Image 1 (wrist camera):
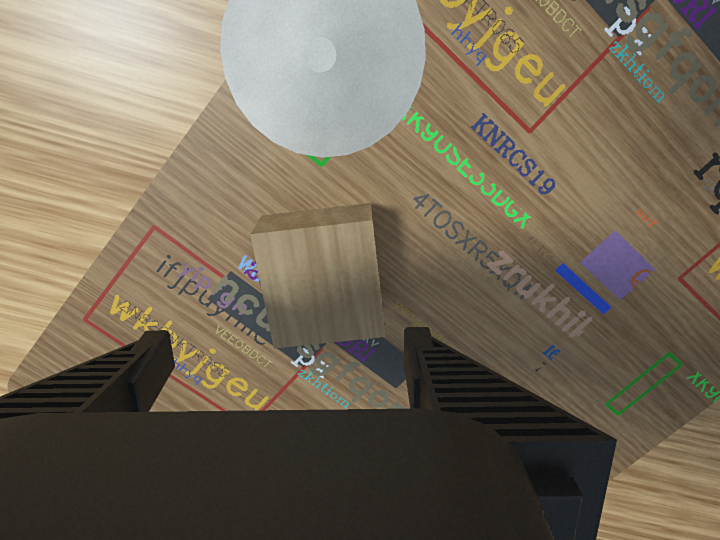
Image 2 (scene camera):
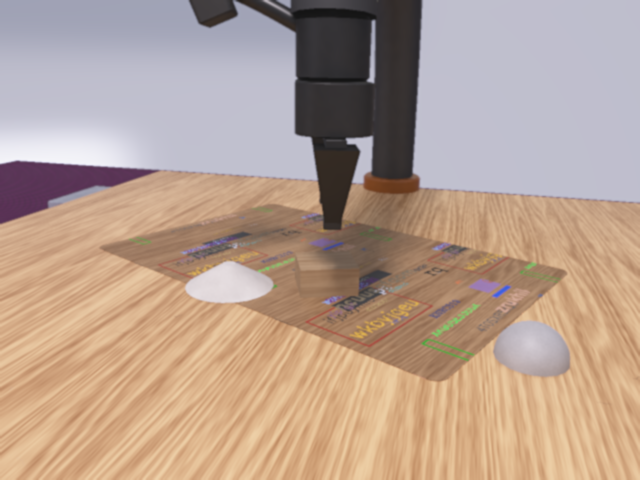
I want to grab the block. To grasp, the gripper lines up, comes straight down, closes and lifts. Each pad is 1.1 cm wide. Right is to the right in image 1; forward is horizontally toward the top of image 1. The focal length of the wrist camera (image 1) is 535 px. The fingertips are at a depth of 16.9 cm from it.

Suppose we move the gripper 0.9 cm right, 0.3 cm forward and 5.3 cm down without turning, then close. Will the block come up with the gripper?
Yes.
